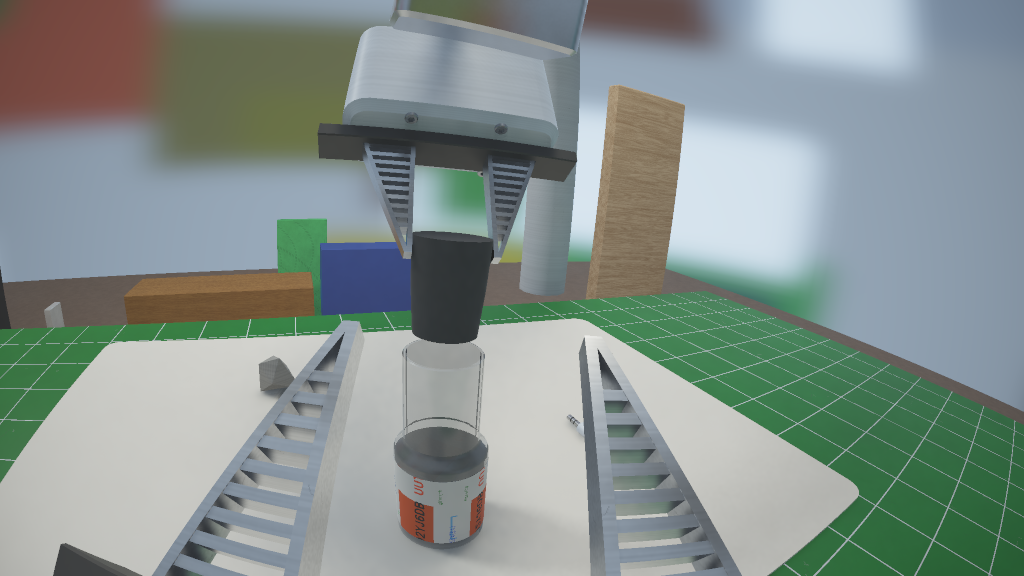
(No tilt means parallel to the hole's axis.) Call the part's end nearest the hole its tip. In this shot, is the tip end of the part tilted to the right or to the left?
It's tilted to the left.
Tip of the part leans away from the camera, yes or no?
No
